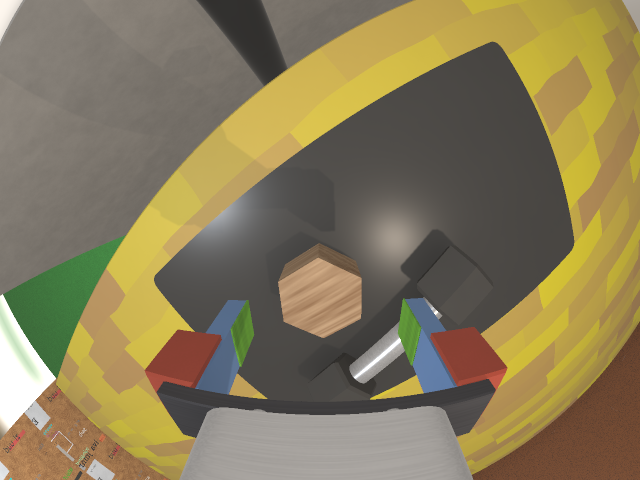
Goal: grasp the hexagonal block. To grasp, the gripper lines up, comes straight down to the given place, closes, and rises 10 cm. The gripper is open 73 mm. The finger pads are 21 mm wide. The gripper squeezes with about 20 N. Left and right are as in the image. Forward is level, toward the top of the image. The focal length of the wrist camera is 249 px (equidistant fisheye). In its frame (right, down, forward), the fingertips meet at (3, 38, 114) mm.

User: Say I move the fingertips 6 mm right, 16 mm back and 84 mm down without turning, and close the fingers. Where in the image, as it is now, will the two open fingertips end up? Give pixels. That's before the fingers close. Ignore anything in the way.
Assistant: (288, 278) and (377, 276)

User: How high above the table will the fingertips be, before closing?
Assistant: 16 mm

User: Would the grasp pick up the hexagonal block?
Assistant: No

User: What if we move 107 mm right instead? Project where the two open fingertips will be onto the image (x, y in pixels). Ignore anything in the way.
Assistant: (458, 313) and (544, 298)

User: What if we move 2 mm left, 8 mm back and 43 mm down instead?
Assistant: (267, 292) and (378, 291)
